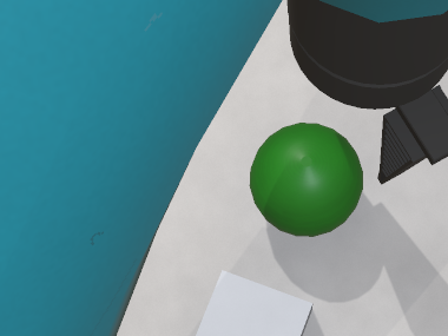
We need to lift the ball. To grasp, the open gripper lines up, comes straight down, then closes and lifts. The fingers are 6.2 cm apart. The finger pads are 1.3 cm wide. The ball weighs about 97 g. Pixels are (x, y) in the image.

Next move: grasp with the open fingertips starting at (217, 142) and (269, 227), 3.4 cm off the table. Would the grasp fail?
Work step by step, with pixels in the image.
Way in: a finger hits the ball at (277, 217).
Answer: Yes
